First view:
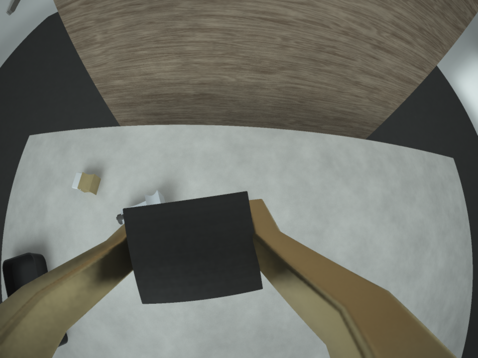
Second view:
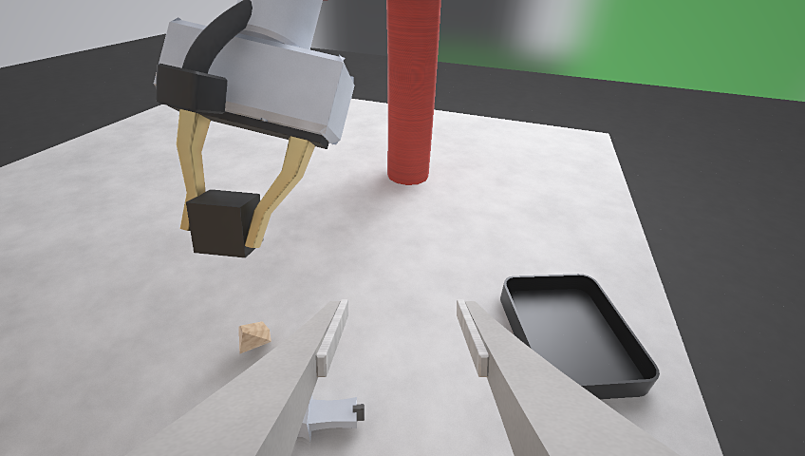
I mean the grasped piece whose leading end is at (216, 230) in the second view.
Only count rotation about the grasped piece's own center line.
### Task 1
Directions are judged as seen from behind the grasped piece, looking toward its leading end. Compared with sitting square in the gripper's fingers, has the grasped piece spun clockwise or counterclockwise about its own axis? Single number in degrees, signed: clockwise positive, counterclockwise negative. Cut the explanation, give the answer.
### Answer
8
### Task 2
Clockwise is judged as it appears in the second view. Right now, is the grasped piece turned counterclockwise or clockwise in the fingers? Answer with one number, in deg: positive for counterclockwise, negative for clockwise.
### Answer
8
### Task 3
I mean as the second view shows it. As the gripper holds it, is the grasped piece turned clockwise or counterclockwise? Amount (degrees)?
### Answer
Counterclockwise, 8 deg
